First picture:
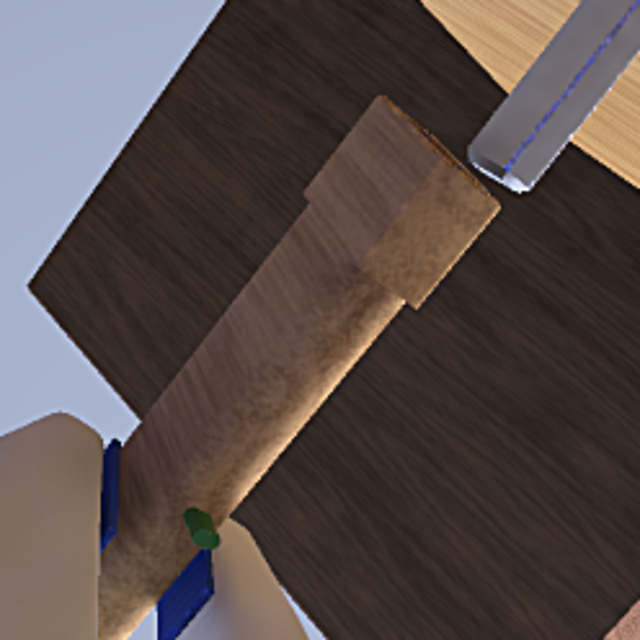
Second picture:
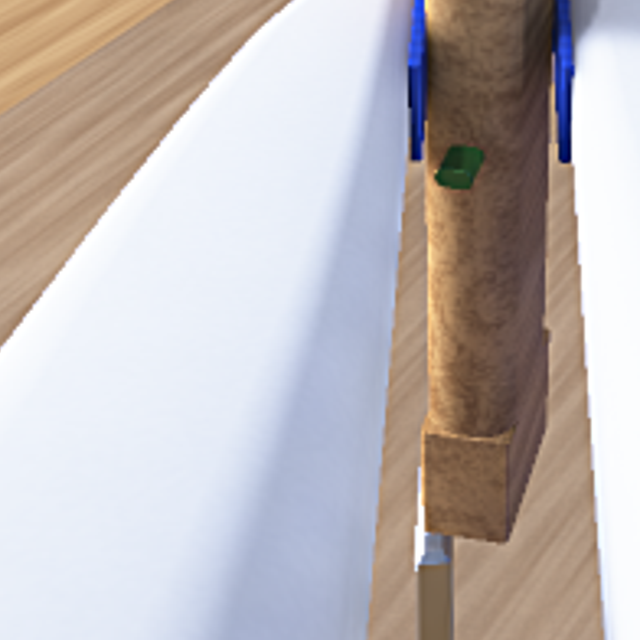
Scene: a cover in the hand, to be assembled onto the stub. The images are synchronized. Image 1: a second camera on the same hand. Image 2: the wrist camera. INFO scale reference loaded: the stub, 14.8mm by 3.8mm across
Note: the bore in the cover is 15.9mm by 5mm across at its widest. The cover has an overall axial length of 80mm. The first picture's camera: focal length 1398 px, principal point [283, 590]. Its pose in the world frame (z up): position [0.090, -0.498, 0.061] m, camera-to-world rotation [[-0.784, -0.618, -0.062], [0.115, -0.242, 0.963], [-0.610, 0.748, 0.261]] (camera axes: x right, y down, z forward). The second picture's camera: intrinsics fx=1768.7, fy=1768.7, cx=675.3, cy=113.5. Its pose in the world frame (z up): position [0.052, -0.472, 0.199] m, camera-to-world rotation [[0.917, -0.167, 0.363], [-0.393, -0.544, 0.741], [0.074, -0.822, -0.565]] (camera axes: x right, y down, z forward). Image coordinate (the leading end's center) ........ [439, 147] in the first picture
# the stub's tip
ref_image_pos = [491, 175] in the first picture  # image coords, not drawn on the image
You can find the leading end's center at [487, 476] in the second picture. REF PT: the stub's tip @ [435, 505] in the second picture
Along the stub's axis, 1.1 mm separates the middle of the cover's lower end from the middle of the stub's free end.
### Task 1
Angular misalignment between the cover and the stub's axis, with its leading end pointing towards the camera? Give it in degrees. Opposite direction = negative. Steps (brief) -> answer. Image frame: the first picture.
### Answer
If it were straight, the cover would be seen about 88° from end-on
It's seen about 93° from end-on
Its tail end leans 93 - 88 = 5° farther from the camera, so its leading end points closer to the camera
So: 5
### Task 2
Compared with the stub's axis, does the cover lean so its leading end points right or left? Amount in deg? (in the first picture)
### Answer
right, 1 degree
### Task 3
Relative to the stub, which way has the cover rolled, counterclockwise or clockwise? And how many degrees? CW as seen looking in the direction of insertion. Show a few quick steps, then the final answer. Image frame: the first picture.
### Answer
Across its leading end, its midline runs from [408, 122] to [468, 171]
Matched to the stub, that would run from [406, 120] to [471, 174]
So it's rolled about 13° clockwise
So: clockwise, 13 degrees
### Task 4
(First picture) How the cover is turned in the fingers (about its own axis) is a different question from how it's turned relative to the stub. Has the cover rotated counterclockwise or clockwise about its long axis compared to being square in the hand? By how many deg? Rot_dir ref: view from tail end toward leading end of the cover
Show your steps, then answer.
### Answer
Across its leading end, its midline runs from [408, 122] to [468, 171]
Square in the fingers, that would run from [406, 120] to [471, 174]
So it's rolled about 13° clockwise
So: clockwise, 13 degrees
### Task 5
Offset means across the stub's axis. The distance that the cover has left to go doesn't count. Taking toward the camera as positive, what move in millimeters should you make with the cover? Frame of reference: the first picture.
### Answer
1.3 mm
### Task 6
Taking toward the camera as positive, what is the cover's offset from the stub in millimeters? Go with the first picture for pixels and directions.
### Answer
-1.3 mm
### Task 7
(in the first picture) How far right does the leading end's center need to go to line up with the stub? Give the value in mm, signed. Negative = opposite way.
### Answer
6.2
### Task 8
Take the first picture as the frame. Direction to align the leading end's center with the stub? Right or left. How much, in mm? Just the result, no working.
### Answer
right, 6.2 mm
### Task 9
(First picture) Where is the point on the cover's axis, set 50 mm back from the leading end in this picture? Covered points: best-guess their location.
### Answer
[164, 491]
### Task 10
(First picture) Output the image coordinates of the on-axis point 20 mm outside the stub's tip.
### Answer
[373, 326]
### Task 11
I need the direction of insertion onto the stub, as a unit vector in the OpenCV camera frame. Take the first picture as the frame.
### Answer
[0.61, -0.75, -0.26]
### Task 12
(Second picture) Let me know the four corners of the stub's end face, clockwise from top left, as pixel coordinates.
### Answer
[427, 461], [447, 461], [444, 552], [422, 552]
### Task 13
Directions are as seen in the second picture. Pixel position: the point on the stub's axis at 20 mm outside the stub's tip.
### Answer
[434, 369]
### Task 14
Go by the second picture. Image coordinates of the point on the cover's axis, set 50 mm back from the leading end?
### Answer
[490, 77]
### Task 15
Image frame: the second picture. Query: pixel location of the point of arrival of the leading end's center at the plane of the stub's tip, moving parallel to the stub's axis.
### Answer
[486, 483]
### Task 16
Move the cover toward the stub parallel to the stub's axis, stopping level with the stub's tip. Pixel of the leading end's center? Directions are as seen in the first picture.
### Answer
[445, 138]
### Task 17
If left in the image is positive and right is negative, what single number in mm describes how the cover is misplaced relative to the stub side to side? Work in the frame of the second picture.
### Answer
-5.6 mm
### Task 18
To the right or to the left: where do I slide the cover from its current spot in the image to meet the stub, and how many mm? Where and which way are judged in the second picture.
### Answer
To the left, 5.6 mm
